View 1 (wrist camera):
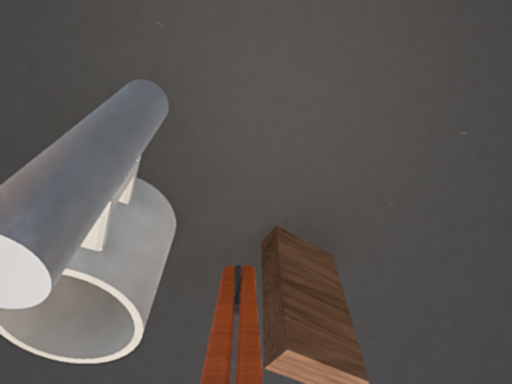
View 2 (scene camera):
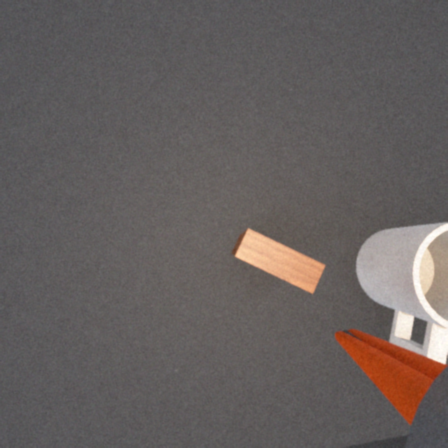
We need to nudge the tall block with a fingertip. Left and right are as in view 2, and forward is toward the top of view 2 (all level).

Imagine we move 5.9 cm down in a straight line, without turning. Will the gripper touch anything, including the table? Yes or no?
No
